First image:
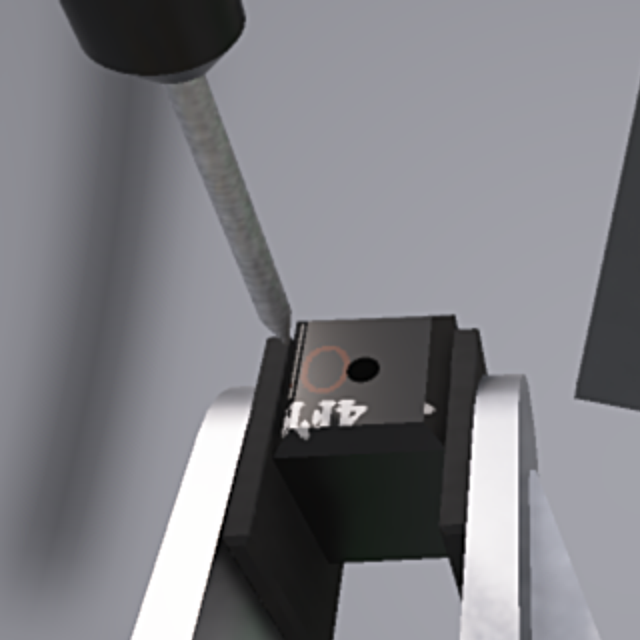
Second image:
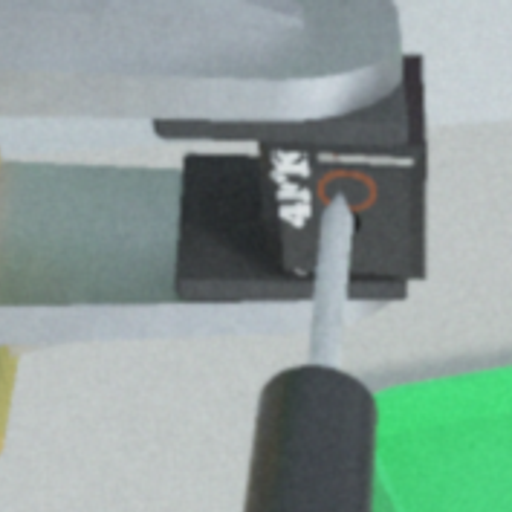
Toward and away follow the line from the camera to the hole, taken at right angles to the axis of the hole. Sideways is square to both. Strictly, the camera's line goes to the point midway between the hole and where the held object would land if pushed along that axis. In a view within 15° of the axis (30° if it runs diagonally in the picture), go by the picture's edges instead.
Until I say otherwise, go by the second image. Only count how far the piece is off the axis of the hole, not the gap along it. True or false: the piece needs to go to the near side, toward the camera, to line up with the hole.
False
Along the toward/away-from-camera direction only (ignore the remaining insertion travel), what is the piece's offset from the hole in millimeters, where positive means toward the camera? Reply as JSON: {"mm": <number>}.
{"mm": 4.7}
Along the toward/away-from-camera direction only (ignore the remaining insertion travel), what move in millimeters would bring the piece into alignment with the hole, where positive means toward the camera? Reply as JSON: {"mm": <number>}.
{"mm": -4.7}
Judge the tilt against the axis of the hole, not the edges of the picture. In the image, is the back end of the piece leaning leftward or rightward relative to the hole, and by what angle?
Leftward, 2°
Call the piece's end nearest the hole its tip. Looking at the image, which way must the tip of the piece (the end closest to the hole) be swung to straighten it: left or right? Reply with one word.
left
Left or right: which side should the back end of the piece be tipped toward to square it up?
Right
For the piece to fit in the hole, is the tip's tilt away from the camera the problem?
No
